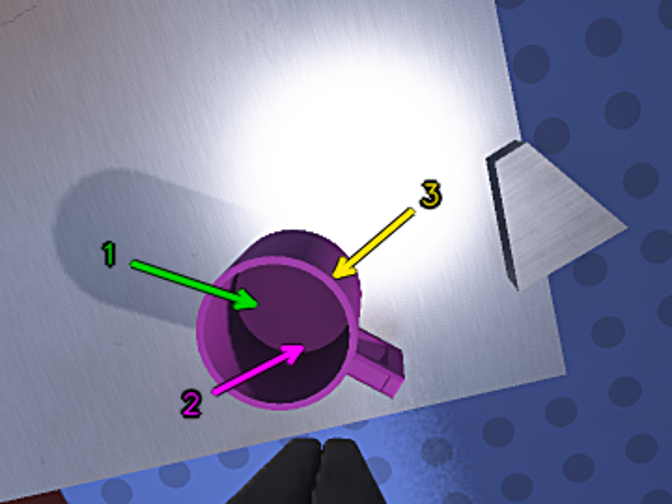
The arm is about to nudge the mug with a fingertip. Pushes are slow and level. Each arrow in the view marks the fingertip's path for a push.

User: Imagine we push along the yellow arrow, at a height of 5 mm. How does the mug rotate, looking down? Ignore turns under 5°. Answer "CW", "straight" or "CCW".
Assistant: straight
